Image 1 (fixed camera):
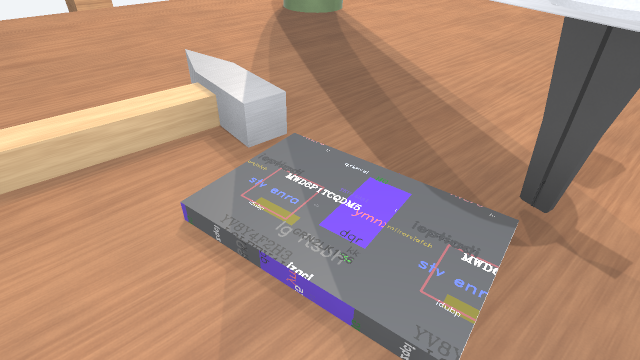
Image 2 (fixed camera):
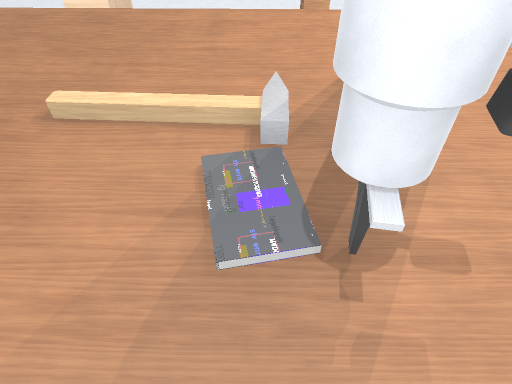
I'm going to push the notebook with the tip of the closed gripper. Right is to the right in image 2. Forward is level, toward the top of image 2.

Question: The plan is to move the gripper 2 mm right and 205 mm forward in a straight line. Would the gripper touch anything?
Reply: No.
